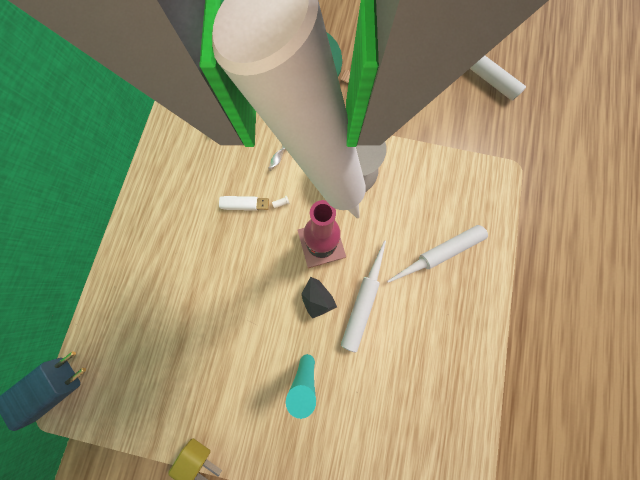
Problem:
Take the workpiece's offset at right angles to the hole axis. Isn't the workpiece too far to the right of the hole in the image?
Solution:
Yes
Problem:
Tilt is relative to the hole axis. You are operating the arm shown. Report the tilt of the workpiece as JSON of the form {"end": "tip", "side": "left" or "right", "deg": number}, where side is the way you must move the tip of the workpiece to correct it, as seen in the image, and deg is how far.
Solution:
{"end": "tip", "side": "left", "deg": 14.8}
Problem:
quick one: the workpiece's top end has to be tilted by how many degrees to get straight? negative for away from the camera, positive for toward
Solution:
-4.9°
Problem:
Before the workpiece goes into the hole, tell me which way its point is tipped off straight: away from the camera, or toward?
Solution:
Away
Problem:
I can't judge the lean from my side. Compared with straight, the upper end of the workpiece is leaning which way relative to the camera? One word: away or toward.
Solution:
toward
